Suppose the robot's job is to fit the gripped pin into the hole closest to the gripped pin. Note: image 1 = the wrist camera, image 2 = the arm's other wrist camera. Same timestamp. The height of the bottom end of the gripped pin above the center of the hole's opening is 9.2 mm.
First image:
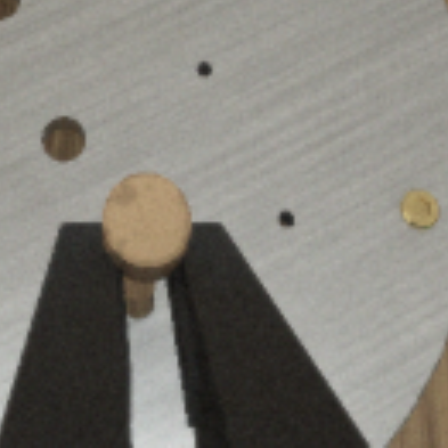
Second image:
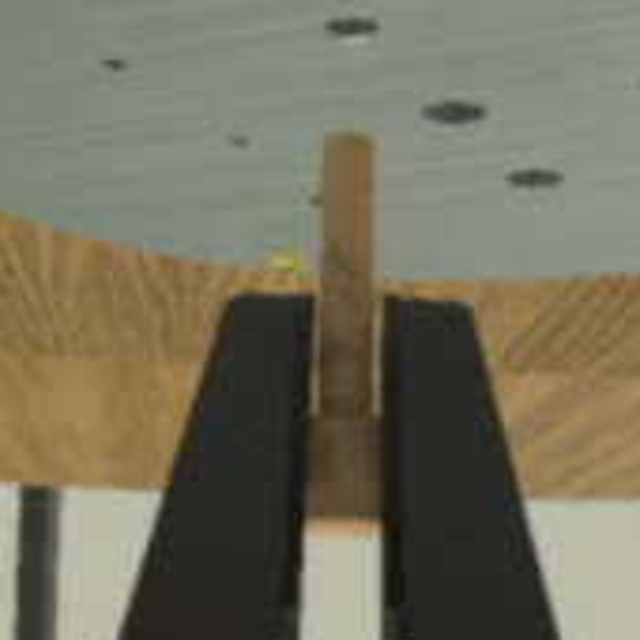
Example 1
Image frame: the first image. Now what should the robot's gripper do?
It's lined up and straight, so slide it straight in.
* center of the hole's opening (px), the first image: [137, 299]
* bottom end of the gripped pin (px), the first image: [139, 283]
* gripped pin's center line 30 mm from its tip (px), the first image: [147, 218]
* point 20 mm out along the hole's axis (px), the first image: [142, 261]
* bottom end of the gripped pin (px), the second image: [349, 139]
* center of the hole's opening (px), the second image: [351, 29]
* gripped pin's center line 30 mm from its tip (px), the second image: [344, 528]
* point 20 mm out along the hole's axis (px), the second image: [346, 275]
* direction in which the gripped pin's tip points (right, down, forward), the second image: [-0.01, -0.92, 0.39]
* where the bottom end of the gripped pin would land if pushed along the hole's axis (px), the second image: [351, 28]
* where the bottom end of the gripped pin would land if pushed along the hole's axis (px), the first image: [137, 299]
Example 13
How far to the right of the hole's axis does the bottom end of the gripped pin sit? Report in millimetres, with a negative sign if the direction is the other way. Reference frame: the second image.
0.0
